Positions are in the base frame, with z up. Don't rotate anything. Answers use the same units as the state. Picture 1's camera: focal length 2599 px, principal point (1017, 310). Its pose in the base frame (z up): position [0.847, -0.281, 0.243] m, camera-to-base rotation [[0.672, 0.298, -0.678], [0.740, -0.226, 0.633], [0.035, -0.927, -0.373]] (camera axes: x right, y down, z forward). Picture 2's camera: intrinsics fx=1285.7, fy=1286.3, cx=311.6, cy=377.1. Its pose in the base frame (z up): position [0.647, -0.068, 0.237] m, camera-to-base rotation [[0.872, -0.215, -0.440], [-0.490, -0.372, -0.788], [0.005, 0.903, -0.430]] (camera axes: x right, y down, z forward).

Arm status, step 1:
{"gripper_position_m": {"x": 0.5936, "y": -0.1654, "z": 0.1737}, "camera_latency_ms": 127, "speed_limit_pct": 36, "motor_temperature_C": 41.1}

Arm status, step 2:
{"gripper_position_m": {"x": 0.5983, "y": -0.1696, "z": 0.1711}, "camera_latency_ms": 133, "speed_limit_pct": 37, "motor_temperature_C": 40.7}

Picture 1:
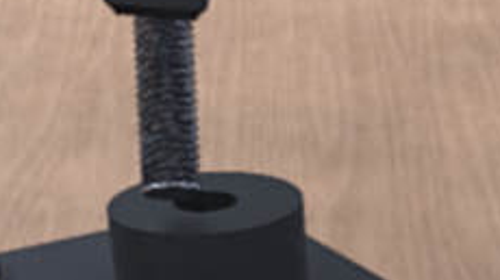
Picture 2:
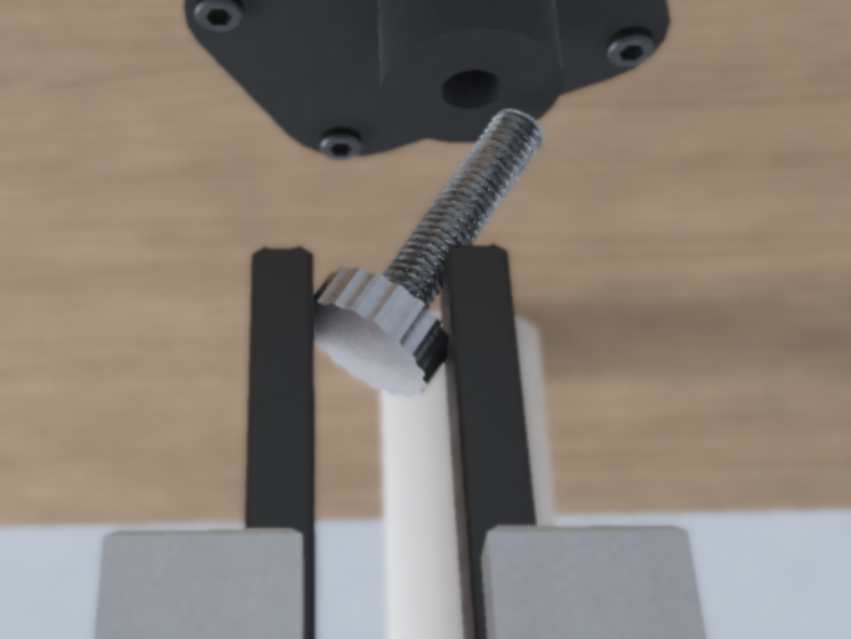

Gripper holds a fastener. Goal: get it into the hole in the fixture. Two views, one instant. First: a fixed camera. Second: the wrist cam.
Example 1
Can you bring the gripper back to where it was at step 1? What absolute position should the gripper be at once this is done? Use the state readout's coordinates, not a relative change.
{"x": 0.5936, "y": -0.1654, "z": 0.1737}
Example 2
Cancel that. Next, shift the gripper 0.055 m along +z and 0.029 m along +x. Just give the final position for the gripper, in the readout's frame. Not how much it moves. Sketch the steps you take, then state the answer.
Now at {"x": 0.5983, "y": -0.1696, "z": 0.1711}
Move by {"x": 0.0290, "y": 0.0000, "z": 0.0550}
x: 0.5983 + 0.0290 = 0.6273
y: -0.1696 + 0.0000 = -0.1696
z: 0.1711 + 0.0550 = 0.2261
So: {"x": 0.6273, "y": -0.1696, "z": 0.2261}
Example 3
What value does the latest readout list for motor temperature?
40.7 C
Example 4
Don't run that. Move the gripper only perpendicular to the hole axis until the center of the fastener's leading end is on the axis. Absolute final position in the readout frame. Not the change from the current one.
{"x": 0.5949, "y": -0.1646, "z": 0.1711}
